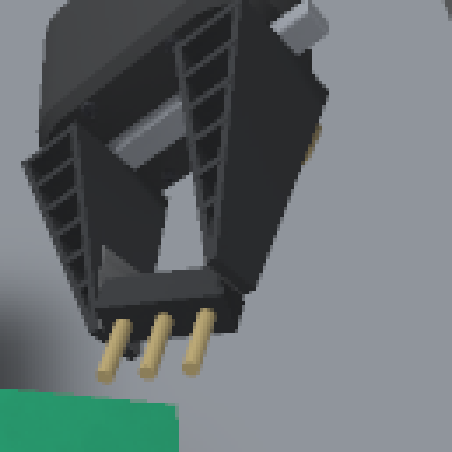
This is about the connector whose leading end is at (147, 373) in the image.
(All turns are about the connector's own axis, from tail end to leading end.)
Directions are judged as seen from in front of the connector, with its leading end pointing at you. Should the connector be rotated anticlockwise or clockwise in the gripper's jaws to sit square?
anticlockwise
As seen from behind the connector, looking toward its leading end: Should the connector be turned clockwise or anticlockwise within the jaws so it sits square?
clockwise
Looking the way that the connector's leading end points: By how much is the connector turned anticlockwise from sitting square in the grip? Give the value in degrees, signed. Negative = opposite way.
23
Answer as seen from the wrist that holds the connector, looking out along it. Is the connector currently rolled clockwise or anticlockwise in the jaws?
anticlockwise
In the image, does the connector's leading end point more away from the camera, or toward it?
toward
